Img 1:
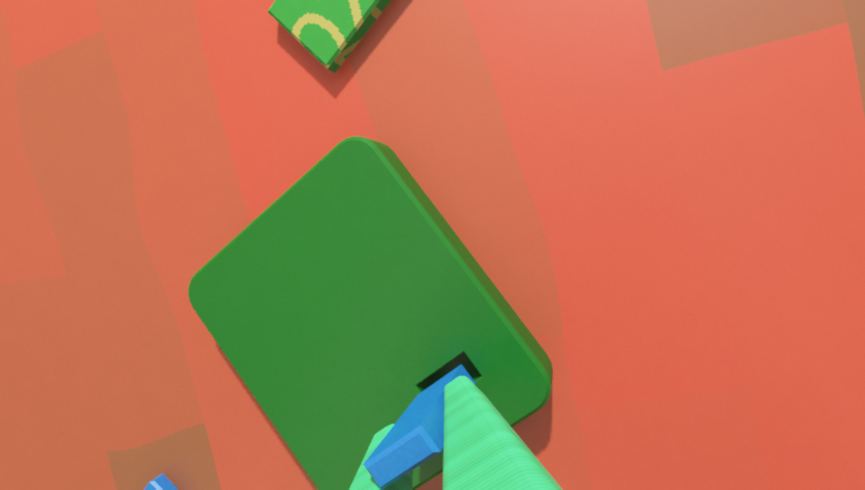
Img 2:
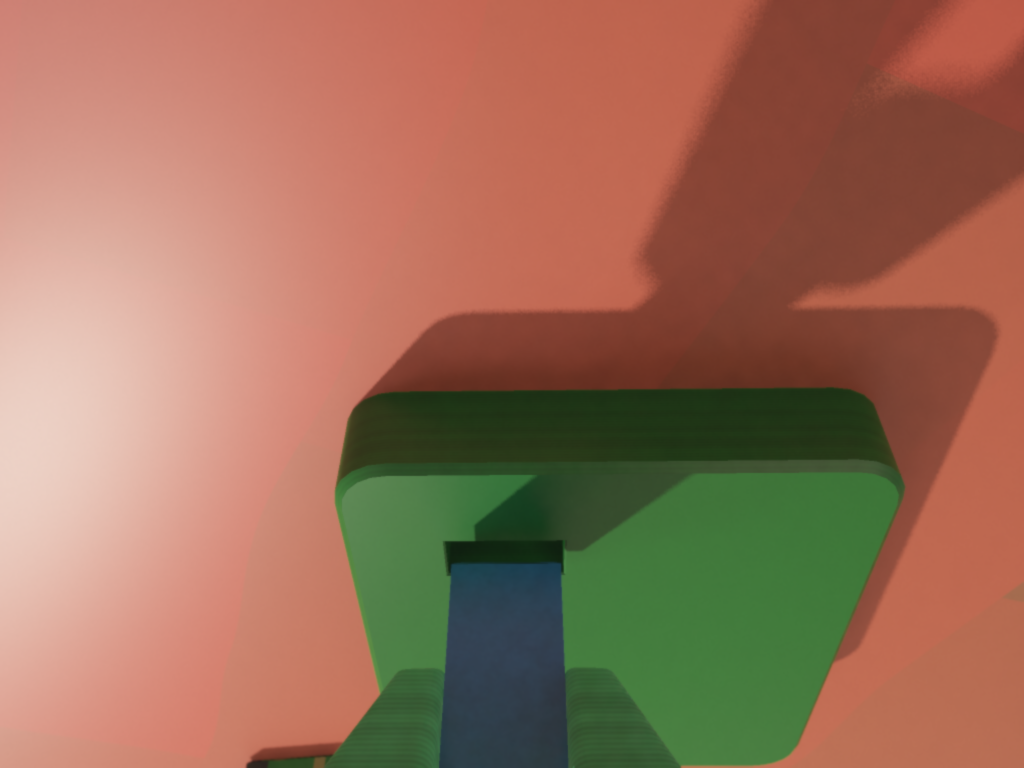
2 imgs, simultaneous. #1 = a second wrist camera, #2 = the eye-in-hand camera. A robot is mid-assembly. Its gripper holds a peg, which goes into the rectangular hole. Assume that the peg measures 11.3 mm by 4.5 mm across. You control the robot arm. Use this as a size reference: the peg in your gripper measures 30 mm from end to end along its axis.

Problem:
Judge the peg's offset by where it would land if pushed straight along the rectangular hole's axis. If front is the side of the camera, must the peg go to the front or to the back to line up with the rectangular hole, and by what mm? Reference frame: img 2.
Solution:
To the back, 0.6 mm.
